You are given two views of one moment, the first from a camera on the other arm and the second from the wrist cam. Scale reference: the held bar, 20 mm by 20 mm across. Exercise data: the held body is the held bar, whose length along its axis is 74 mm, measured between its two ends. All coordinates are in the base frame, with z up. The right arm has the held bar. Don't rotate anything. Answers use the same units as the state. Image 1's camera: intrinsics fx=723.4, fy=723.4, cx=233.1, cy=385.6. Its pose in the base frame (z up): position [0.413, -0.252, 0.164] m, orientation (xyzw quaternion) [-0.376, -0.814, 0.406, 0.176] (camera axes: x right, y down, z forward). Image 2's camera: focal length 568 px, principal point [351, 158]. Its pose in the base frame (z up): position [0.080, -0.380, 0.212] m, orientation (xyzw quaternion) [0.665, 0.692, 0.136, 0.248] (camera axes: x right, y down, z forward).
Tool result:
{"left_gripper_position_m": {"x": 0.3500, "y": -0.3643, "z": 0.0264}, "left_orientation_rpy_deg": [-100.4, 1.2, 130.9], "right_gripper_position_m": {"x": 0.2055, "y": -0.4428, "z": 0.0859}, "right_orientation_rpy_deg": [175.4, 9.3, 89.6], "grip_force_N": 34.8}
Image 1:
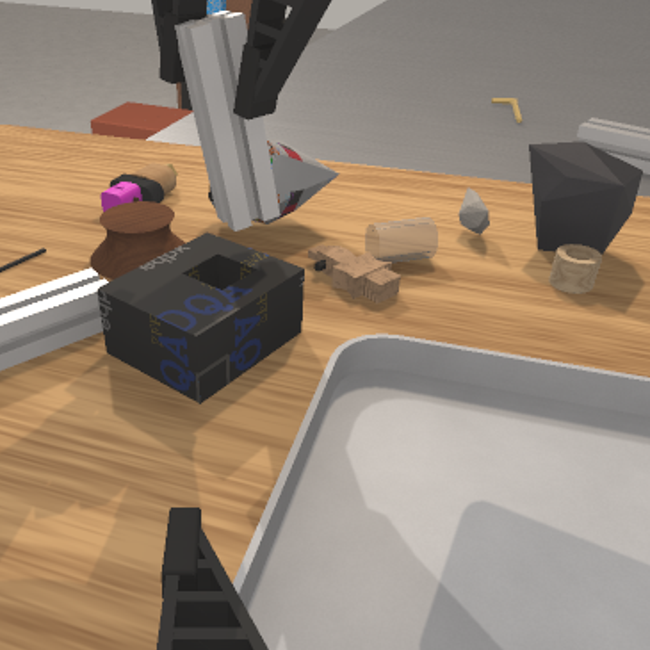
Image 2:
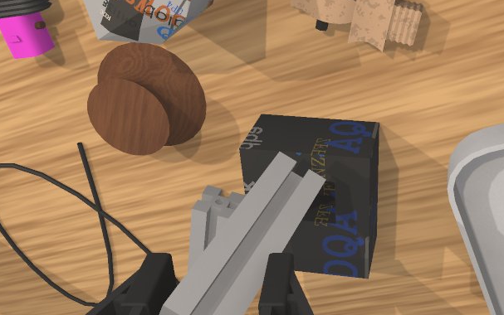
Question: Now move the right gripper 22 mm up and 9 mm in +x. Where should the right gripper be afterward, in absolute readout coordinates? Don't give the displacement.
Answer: {"x": 0.2145, "y": -0.4428, "z": 0.1079}
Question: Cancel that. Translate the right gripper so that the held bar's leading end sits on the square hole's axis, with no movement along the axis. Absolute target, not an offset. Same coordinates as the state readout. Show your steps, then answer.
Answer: Now at {"x": 0.2055, "y": -0.4428, "z": 0.0859}
Move by {"x": 0.0202, "y": 0.0017, "z": 0.0000}
x: 0.2055 + 0.0202 = 0.2257
y: -0.4428 + 0.0017 = -0.4411
z: 0.0859 + 0.0000 = 0.0859
So: {"x": 0.2257, "y": -0.4411, "z": 0.0859}
